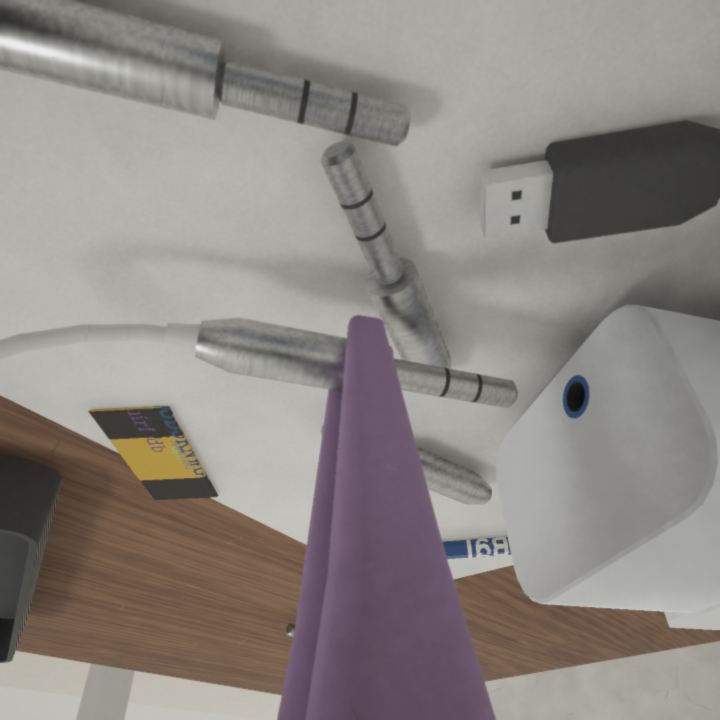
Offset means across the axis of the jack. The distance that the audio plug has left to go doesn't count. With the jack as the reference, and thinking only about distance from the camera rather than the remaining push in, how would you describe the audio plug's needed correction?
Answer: Further from the camera
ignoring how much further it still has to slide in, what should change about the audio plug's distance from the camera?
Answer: make it farther
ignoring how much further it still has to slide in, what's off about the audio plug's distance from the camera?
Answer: it's too close
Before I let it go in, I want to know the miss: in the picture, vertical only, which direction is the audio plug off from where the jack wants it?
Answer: Down
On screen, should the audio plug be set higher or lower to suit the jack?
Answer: higher
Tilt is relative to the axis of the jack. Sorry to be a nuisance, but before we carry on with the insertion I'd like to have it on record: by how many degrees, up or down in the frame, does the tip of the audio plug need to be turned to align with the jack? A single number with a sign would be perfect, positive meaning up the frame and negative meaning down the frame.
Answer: +2°
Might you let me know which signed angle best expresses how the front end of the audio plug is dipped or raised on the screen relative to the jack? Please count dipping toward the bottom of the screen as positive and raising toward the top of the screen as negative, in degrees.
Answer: +2°
